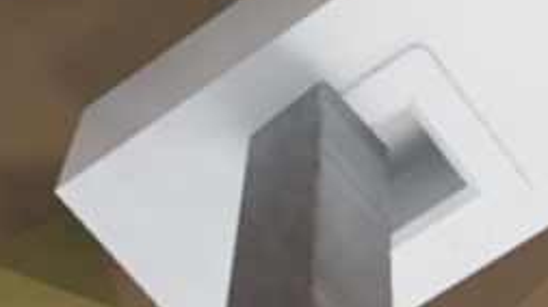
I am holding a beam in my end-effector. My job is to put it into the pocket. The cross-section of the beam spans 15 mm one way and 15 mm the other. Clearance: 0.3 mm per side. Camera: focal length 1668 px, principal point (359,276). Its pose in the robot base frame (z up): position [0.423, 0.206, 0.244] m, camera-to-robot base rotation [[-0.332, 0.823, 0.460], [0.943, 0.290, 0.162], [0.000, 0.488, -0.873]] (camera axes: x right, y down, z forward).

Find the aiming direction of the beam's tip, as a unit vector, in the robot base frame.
[0.00, 0.00, -1.00]
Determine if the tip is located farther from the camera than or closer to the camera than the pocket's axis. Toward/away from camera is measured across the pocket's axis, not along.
closer
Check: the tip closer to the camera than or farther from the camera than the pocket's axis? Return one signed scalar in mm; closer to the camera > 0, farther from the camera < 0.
+6
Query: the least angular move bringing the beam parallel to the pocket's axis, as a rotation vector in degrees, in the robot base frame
[0, 0, 0]
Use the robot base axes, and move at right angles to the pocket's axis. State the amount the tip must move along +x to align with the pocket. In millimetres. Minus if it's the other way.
+2
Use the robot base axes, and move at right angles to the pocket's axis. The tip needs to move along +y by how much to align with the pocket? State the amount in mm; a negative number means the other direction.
+13
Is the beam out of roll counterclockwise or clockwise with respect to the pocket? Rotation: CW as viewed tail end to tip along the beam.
counterclockwise
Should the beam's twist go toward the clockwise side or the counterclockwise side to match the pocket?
clockwise
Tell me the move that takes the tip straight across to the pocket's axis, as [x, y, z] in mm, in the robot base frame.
[1.6, 12.5, 0.0]
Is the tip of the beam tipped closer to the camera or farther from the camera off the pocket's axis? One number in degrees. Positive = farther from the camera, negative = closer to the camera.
0
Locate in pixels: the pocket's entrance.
(395,179)
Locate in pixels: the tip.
(318,144)
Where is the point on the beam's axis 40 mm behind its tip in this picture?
(311,279)
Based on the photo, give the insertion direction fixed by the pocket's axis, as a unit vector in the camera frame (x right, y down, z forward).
[0.00, -0.49, 0.87]
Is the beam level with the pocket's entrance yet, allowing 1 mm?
yes
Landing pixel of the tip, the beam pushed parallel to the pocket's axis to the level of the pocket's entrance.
(318,144)
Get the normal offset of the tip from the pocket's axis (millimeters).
13 mm
